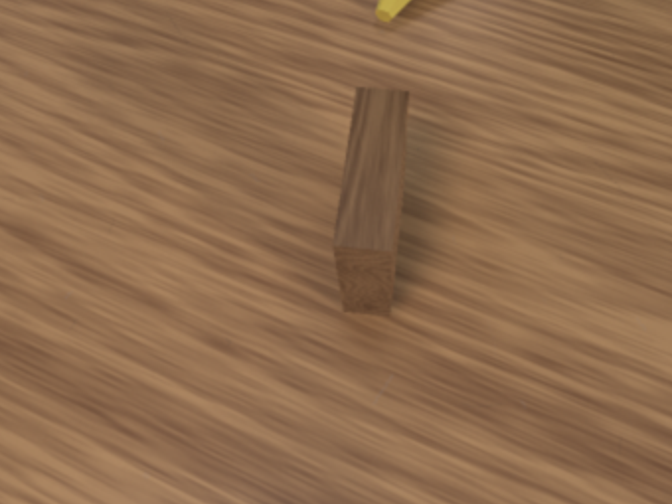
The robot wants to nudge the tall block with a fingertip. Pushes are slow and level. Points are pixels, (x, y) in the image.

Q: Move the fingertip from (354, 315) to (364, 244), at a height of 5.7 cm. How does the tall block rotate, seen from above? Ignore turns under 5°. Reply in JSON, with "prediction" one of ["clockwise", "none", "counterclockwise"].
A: {"prediction": "none"}
